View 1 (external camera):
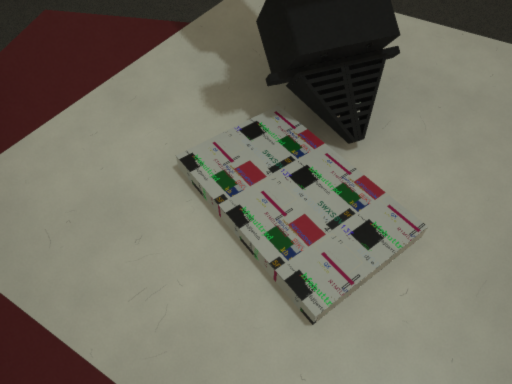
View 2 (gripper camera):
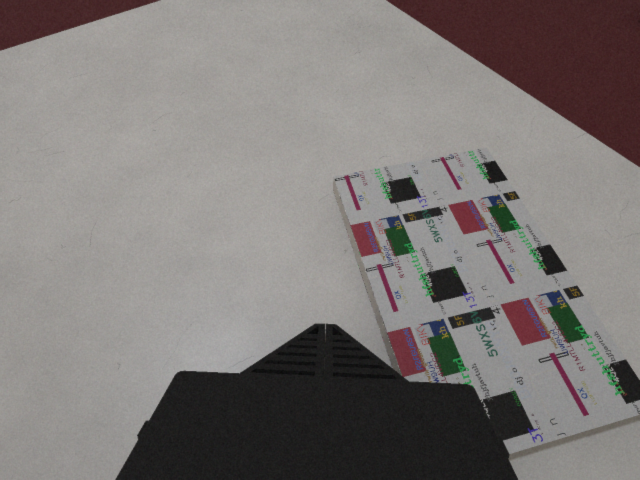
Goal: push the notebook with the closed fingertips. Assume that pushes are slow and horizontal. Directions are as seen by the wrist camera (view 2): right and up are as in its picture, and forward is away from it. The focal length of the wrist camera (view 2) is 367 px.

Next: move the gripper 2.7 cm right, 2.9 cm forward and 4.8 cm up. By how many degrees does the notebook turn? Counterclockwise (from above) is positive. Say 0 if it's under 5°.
-17

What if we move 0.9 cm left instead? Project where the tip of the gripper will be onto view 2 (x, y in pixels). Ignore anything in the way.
(305, 331)
